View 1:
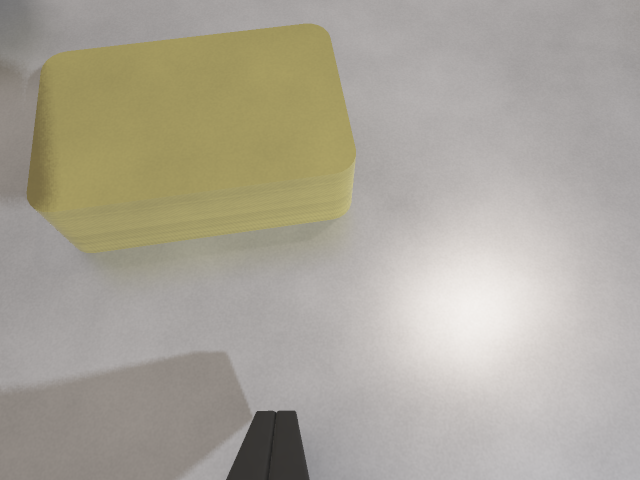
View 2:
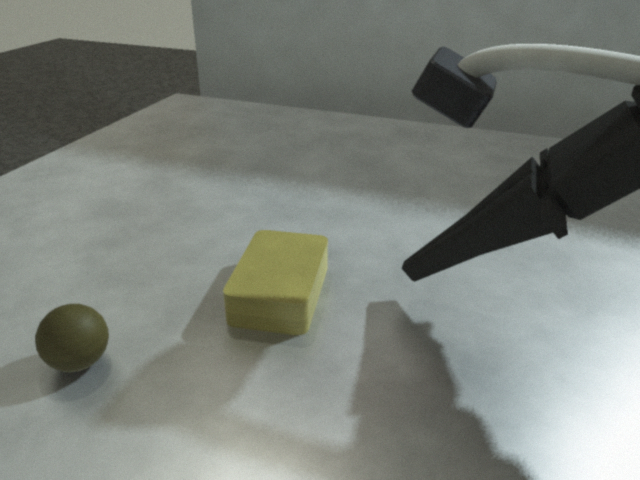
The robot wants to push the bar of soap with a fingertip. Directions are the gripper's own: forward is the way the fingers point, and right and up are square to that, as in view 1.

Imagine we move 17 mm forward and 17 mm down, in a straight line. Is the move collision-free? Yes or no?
No

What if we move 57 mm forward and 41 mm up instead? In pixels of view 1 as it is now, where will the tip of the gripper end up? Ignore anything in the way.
(286, 189)

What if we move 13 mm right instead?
(334, 432)
